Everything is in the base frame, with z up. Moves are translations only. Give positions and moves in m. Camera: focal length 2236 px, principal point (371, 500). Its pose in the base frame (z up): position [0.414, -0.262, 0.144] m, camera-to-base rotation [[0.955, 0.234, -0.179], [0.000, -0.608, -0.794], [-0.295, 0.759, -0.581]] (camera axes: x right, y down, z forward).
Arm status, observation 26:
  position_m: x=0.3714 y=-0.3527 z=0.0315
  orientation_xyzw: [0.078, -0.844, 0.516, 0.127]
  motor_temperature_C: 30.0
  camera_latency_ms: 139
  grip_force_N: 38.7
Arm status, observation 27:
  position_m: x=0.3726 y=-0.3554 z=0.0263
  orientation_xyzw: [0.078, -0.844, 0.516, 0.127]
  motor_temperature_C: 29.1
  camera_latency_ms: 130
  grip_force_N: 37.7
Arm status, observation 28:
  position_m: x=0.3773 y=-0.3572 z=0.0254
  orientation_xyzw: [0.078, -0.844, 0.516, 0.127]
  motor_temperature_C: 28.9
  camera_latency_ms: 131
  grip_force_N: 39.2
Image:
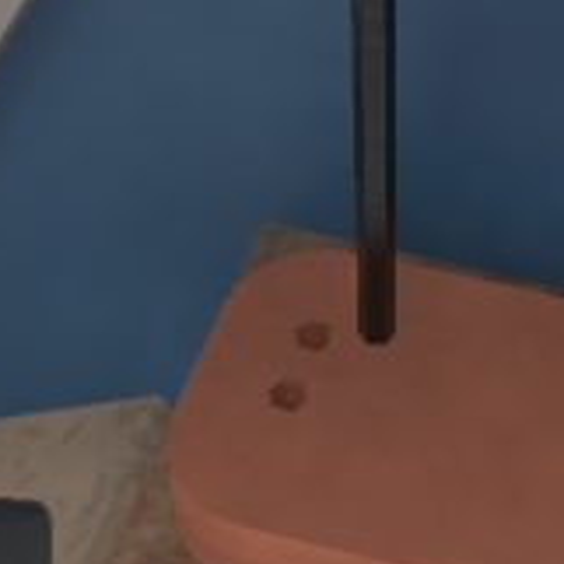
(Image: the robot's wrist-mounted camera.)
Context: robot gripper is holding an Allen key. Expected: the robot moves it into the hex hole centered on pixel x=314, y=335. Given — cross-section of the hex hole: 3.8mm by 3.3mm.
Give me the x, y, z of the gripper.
x=0.3773 y=-0.3572 z=0.0254
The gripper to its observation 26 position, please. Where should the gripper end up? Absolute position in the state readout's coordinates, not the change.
x=0.3714 y=-0.3527 z=0.0315
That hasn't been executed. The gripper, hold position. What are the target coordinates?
x=0.3773 y=-0.3572 z=0.0254
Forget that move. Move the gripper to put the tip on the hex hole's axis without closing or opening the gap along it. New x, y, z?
x=0.3706 y=-0.3572 z=0.0223
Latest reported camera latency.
131 ms
